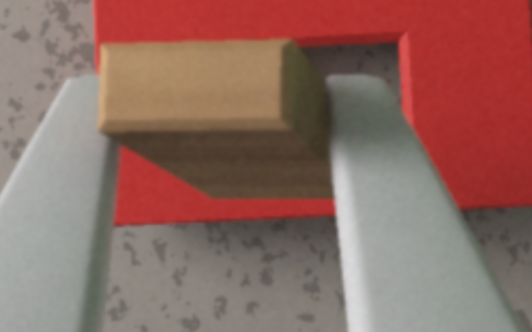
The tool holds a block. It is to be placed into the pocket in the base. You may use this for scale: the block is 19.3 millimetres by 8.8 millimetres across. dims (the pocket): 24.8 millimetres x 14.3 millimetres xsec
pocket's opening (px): x=314, y=94
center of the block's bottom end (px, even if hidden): x=288, y=165
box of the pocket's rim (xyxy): [223, 39, 406, 150]
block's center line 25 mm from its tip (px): x=251, y=134
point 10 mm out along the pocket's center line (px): x=314, y=90
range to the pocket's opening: 23.0 cm
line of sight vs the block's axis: 13 deg
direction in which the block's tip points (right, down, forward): [0.21, 0.21, 0.96]
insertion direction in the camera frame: [0.06, 0.08, 1.00]
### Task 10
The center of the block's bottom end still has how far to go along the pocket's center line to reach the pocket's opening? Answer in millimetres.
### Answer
Unclear when looking along the axis: probably 8 to 32 mm. A side view would settle it.
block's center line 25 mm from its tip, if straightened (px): x=283, y=163
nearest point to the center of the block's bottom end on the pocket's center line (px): x=313, y=87
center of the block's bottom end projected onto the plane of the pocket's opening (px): x=290, y=167
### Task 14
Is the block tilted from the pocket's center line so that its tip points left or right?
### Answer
right
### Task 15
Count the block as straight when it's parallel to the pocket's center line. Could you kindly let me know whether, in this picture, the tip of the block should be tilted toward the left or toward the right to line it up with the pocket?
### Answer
The tip should be tilted toward the left.
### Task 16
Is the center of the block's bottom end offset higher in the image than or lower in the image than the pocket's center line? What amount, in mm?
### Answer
10 mm lower
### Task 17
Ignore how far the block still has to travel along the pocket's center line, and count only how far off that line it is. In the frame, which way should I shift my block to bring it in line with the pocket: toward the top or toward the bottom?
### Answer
top
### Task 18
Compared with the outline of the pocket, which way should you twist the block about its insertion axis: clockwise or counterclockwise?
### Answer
Twist it counterclockwise.
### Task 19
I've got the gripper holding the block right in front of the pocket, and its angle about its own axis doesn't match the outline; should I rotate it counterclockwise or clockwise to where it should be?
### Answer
Rotate it 3° counterclockwise.
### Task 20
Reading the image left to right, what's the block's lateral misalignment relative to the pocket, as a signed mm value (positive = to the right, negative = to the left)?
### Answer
-3 mm
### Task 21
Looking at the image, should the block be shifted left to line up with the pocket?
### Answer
No
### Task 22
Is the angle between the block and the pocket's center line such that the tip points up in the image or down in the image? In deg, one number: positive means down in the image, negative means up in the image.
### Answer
8
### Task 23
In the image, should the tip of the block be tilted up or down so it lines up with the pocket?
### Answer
up
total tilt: 12 deg
